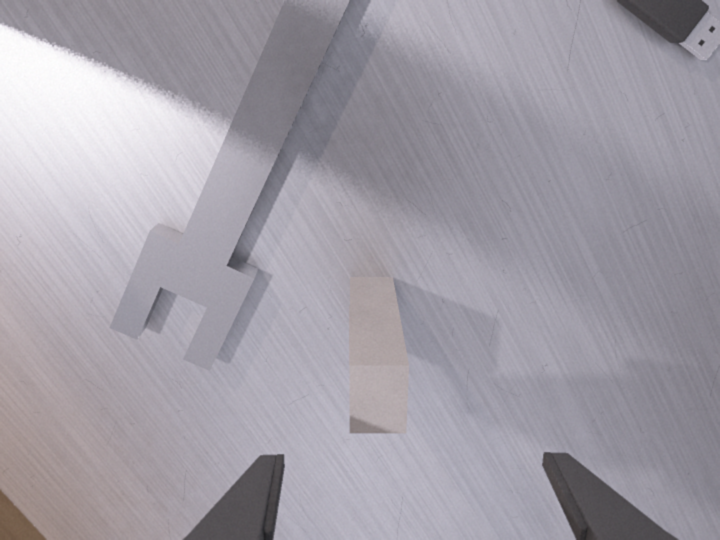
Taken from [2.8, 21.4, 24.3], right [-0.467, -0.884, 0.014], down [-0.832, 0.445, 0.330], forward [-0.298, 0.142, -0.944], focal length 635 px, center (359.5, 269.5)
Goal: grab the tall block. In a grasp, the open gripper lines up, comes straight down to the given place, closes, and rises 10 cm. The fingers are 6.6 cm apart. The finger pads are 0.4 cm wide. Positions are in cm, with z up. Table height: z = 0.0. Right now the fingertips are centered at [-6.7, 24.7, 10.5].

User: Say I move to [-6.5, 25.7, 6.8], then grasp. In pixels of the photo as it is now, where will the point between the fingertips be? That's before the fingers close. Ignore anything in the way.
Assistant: [368, 392]

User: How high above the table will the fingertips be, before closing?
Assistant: 6.8 cm

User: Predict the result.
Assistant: It's held firmly, and lifts cleanly.

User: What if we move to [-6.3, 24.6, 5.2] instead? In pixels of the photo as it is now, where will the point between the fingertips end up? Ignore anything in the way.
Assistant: [394, 350]

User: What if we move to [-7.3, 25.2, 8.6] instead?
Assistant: [399, 438]
